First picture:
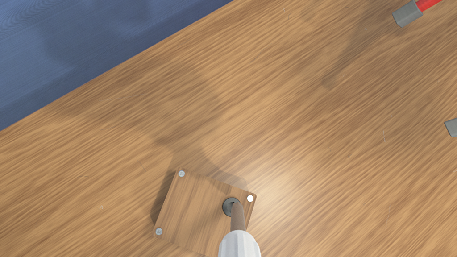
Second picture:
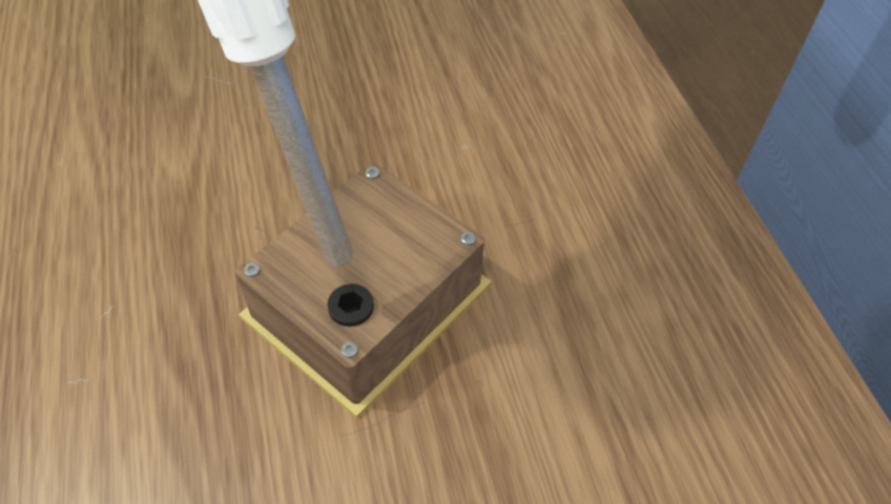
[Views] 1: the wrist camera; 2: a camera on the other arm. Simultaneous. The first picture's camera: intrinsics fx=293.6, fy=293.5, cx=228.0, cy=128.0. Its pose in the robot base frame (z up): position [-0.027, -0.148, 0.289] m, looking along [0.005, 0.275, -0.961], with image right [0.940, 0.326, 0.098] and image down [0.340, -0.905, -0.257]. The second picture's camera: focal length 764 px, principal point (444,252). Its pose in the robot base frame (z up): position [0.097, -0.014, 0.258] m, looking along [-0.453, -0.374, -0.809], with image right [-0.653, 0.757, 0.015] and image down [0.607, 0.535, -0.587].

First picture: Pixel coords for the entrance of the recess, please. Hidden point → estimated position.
(232,207)
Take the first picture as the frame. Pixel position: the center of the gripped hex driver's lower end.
(237,207)
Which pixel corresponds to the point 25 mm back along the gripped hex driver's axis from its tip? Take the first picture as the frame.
(237,216)
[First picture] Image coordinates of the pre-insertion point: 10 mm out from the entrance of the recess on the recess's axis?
(233,207)
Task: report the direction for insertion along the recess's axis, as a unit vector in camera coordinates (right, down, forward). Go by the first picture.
[-0.10, 0.26, 0.96]
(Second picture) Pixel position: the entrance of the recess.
(350,302)
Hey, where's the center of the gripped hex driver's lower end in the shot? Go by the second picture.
(341,258)
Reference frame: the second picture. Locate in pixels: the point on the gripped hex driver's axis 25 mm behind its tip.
(319,202)
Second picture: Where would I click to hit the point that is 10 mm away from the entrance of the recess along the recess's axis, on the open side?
(348,287)
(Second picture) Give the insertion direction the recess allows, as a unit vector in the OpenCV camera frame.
[-0.01, 0.59, 0.81]
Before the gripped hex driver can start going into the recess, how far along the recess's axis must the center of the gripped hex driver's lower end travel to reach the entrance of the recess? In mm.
29.2 mm
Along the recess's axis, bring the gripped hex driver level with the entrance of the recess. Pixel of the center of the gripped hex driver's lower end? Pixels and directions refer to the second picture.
(348,304)
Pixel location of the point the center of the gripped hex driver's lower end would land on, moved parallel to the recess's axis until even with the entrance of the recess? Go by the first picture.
(233,207)
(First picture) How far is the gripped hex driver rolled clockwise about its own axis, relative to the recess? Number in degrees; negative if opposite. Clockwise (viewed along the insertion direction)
-8.4
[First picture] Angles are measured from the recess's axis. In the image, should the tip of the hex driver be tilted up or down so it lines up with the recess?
down
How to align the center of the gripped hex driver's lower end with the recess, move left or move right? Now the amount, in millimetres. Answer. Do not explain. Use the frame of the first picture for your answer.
1.0 mm left
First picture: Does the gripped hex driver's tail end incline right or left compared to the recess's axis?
left
